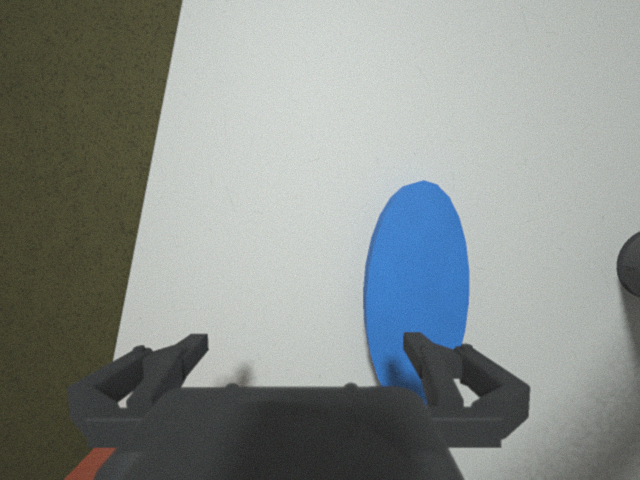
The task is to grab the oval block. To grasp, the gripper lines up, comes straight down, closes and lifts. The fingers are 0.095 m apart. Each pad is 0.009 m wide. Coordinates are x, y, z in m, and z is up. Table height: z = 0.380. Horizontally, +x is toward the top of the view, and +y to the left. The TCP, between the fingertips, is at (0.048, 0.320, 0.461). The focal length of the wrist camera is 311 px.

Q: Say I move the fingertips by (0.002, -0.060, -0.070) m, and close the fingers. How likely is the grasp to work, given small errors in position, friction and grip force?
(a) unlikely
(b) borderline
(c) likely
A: b

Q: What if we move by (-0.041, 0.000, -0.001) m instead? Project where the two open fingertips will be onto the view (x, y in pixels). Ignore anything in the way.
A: (211, 420) and (400, 420)

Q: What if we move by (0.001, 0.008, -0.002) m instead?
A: (193, 338) and (386, 337)
